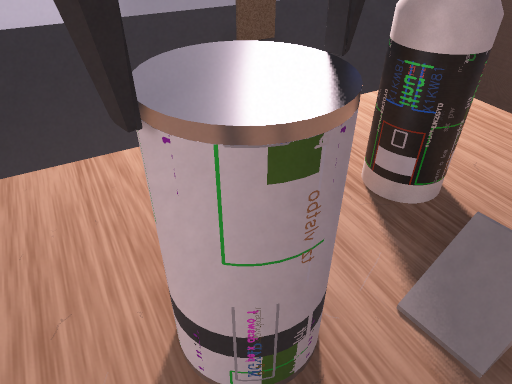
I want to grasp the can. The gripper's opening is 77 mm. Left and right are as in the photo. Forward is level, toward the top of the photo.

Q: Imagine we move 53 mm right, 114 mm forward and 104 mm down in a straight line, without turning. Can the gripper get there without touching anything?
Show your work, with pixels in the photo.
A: Path of the gripper's tip: (252, 82) to (330, 167)
Height above the table: 119 mm to 15 mm
After 6 mm, a finger hits the can at (150, 108).
Answer: No
